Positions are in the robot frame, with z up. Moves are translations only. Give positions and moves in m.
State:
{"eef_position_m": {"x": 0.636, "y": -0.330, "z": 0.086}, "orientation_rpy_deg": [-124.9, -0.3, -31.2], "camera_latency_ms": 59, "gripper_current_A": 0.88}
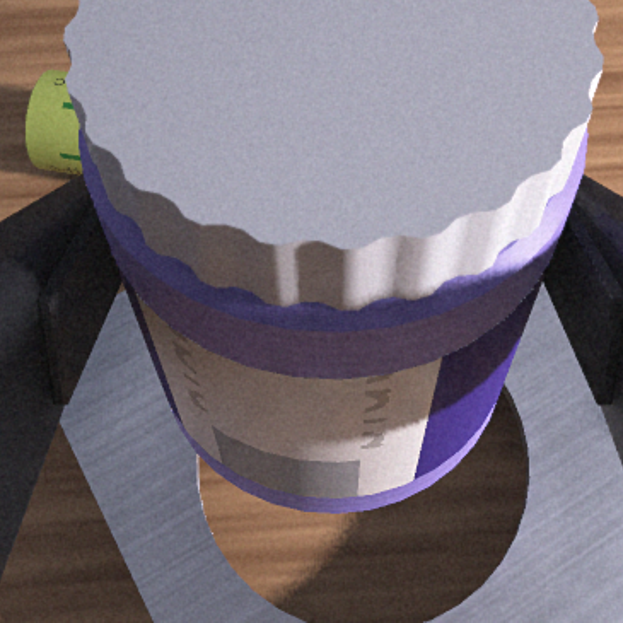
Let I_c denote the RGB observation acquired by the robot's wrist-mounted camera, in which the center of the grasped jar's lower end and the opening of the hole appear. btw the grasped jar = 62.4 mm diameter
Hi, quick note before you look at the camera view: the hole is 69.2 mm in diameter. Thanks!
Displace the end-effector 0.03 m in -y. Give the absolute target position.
{"x": 0.636, "y": -0.360, "z": 0.086}
